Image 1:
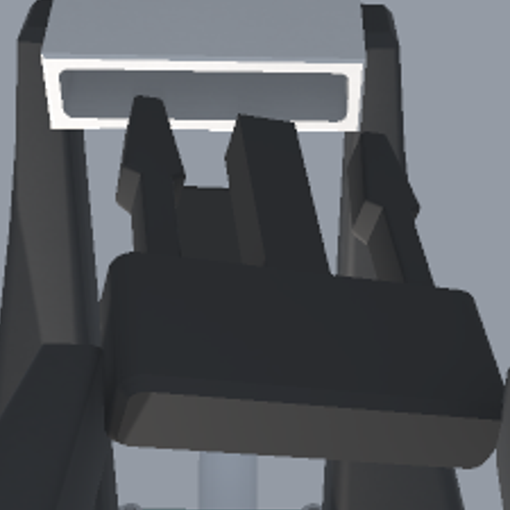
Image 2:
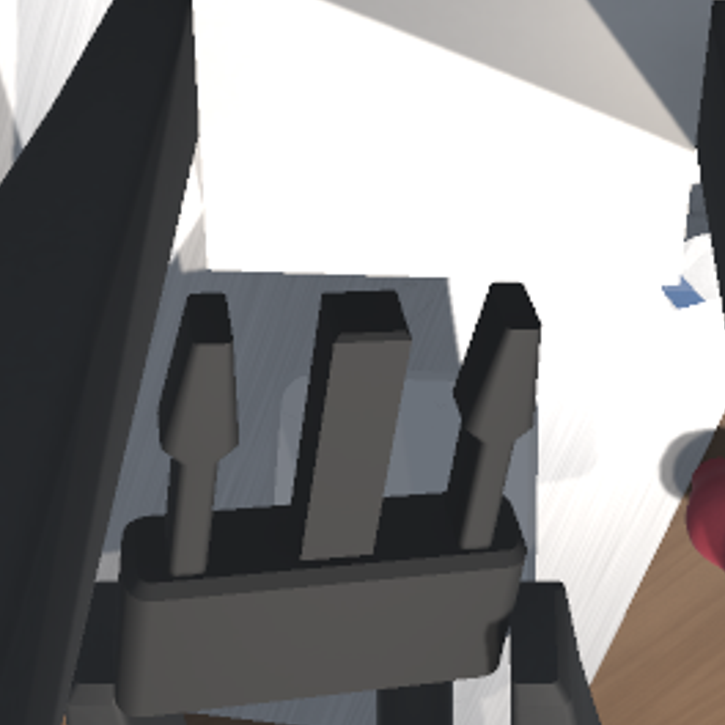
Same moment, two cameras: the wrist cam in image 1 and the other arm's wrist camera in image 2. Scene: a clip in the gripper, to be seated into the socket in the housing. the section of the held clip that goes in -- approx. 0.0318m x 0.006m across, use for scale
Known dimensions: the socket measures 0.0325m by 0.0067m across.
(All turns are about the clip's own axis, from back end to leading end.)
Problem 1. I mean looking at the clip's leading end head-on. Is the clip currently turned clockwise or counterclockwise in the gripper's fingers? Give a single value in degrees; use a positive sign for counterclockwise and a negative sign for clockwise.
15.4

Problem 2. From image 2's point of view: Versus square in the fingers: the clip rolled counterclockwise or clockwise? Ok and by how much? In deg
Counterclockwise, 15.4°
